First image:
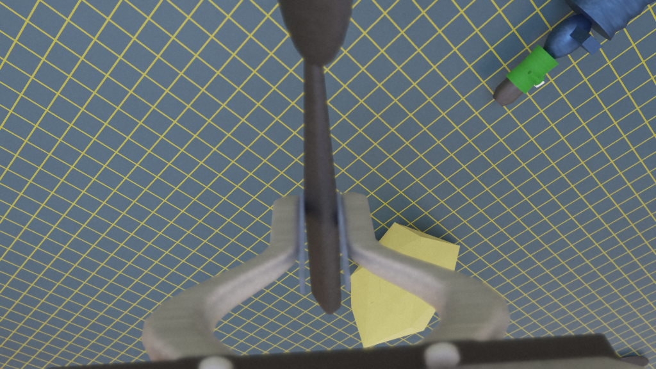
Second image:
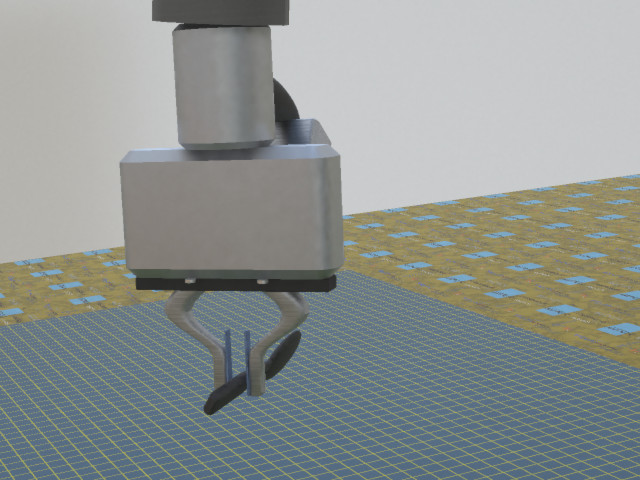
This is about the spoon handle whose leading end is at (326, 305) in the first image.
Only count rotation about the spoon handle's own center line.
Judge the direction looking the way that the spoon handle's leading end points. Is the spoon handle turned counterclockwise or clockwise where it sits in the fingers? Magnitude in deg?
Counterclockwise, 31°

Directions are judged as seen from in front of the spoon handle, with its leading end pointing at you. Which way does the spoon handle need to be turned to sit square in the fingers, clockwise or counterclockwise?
Counterclockwise

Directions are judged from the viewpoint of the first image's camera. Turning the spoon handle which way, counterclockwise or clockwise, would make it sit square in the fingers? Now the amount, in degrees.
Clockwise, 31°

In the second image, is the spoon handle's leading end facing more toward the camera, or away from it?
Toward
